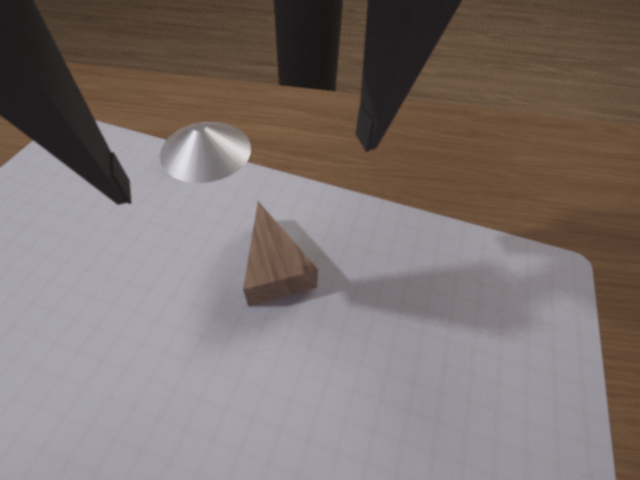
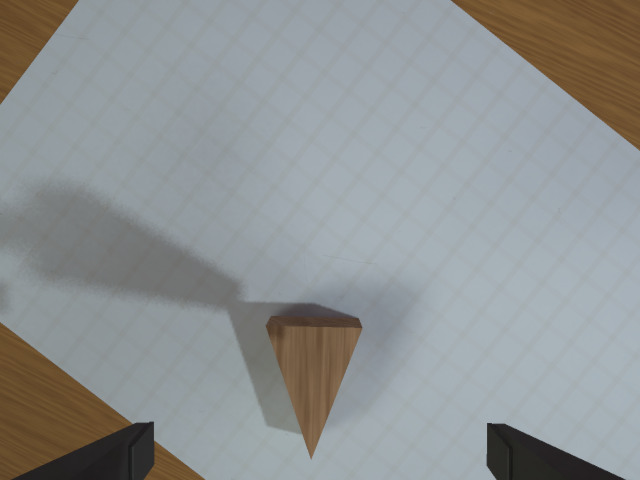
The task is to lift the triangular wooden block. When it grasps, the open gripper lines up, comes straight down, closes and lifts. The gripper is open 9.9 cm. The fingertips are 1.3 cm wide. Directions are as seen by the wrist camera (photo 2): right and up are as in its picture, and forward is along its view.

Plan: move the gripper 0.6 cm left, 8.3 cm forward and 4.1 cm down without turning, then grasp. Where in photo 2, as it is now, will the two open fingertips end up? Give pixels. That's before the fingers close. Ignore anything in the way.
[204, 452] and [411, 453]

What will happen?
It's held firmly, and lifts cleanly.
